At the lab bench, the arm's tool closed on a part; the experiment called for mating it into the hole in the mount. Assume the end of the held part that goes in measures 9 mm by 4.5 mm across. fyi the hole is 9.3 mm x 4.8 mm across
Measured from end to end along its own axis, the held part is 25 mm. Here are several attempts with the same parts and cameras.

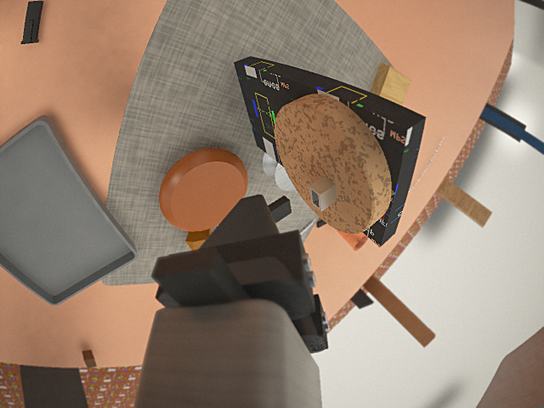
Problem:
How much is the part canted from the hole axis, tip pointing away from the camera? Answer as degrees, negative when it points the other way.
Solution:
+3
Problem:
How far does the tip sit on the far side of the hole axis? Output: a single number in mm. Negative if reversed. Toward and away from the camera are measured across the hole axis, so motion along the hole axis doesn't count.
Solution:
+2.4
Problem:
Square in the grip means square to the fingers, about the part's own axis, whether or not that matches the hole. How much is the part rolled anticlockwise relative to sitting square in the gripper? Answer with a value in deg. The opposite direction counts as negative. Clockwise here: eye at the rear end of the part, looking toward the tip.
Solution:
-9
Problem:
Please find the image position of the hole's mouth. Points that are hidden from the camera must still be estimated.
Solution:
(315, 199)
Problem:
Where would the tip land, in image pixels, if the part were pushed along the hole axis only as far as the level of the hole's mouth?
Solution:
(307, 191)
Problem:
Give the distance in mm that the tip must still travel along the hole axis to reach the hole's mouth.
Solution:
12.0 mm

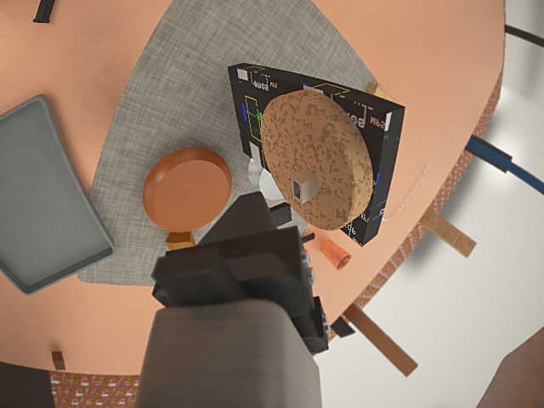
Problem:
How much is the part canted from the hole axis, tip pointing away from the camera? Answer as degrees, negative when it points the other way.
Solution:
+10
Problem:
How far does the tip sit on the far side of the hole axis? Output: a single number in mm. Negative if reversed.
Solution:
+4.7
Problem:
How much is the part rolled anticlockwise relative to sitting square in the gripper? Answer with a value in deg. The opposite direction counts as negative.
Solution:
+6
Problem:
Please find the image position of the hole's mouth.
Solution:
(296, 190)
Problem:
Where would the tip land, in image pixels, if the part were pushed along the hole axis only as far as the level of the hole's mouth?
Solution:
(299, 204)
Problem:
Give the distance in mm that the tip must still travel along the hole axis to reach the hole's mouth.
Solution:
6.9 mm

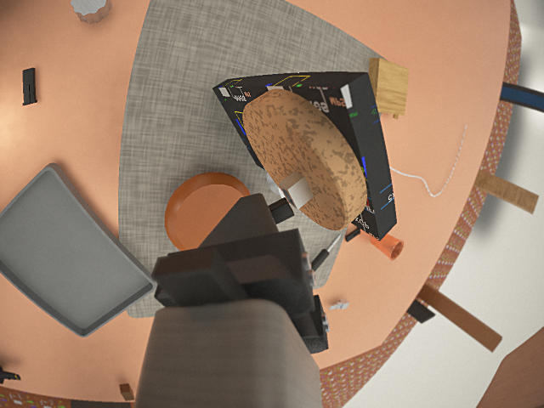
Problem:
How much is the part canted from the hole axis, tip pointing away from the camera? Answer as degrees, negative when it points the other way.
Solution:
-18
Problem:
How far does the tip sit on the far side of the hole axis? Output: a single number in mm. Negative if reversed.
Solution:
-0.1
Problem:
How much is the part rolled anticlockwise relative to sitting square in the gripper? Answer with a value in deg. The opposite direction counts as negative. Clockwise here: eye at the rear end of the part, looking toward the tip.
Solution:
-3
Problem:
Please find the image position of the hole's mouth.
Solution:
(288, 196)
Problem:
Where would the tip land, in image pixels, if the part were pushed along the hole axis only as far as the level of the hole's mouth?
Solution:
(293, 203)
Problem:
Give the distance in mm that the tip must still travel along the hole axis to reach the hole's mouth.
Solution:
2.0 mm

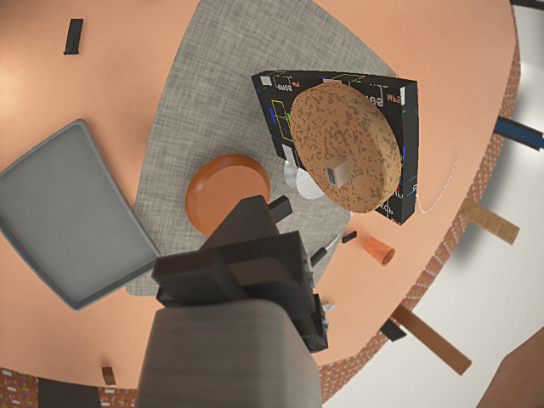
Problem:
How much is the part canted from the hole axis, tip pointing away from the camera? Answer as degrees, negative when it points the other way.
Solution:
0
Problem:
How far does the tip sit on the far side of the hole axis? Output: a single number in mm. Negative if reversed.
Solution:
0.0
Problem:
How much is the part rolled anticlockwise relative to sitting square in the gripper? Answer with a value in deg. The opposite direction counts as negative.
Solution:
0
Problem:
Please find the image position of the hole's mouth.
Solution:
(331, 175)
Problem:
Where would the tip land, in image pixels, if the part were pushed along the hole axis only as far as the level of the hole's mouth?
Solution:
(331, 175)
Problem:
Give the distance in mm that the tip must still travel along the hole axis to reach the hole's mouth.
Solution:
27.0 mm

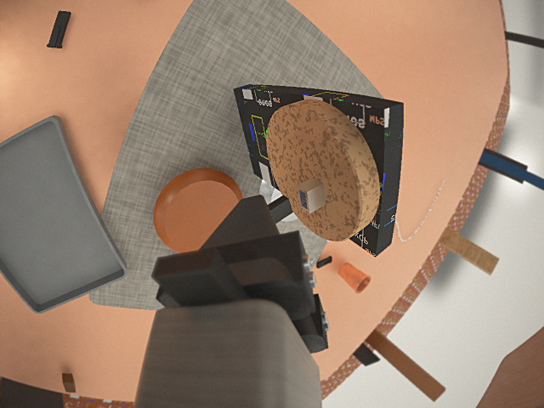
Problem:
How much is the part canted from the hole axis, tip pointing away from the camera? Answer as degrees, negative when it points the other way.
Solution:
-6
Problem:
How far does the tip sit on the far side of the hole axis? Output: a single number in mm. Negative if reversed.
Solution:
+2.3
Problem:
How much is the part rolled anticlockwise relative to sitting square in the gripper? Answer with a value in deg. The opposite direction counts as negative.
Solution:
0
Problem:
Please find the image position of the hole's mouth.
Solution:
(303, 199)
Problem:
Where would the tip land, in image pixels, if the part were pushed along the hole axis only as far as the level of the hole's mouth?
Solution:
(299, 197)
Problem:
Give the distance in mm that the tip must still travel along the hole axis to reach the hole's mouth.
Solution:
6.6 mm

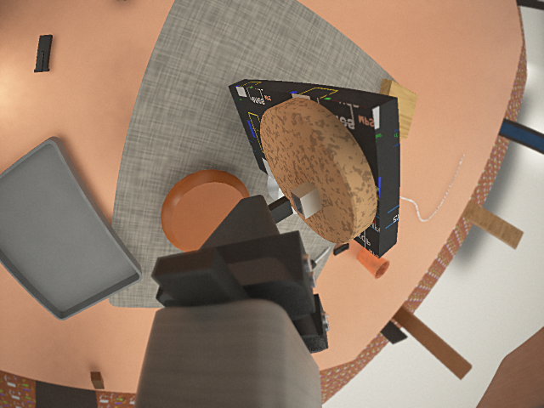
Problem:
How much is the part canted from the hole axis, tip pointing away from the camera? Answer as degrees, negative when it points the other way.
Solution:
-2
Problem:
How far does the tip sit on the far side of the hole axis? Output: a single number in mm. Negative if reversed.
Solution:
+4.1
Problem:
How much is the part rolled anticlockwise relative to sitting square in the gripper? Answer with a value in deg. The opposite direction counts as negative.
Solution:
-2
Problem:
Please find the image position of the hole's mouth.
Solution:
(298, 205)
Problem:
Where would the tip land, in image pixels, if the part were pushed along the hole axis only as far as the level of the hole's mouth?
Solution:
(292, 202)
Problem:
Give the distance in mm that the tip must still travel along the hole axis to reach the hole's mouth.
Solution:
2.0 mm

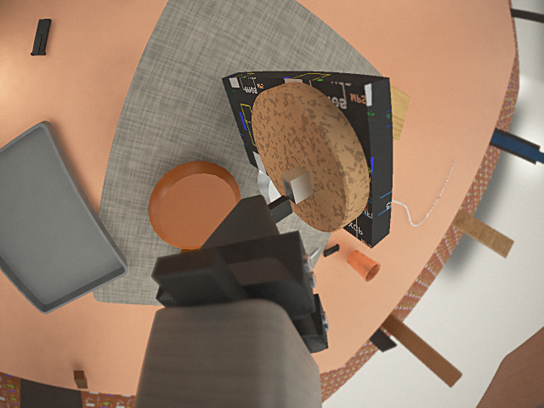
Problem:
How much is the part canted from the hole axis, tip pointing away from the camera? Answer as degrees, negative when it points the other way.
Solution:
-2
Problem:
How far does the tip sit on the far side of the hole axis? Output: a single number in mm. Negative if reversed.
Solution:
+7.8
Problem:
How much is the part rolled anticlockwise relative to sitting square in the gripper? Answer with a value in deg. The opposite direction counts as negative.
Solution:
0
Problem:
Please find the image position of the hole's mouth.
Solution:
(288, 189)
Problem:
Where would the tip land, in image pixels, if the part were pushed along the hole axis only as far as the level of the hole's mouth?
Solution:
(289, 203)
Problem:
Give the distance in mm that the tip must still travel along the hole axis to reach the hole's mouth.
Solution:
0.3 mm
